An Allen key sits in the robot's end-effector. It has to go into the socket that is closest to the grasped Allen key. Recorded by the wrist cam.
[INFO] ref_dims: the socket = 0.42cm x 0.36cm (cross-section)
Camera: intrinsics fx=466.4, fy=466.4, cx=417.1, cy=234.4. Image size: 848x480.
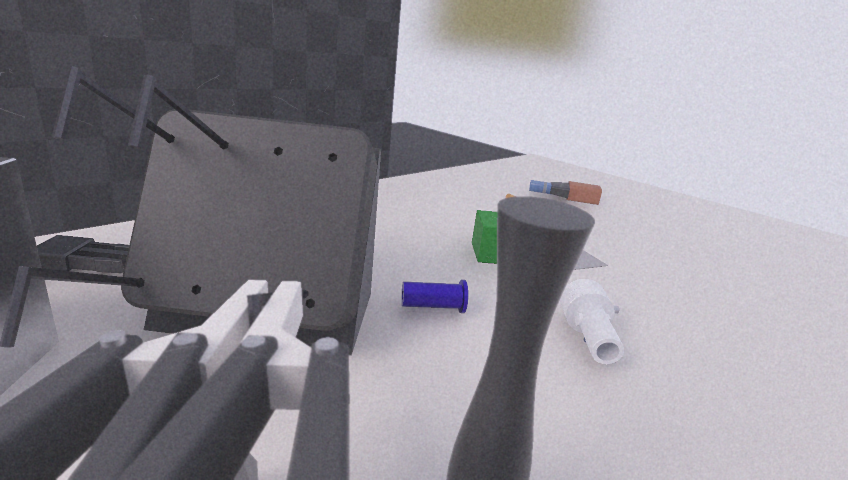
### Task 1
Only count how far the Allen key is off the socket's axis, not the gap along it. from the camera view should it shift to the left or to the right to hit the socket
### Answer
to the left

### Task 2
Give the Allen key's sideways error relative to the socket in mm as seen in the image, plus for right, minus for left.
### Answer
+0.7 mm

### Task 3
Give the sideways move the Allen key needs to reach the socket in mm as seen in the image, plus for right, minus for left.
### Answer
-0.7 mm

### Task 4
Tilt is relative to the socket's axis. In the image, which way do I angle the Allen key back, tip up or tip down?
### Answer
Tip down

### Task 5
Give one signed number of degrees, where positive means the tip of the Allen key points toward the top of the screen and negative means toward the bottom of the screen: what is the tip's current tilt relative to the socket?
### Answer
3

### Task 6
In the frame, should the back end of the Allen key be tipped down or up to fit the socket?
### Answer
up

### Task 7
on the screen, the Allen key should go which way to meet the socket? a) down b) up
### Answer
a

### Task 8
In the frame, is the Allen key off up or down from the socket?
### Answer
up

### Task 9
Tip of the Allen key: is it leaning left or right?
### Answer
Left.

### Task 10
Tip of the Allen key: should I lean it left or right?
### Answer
Right.
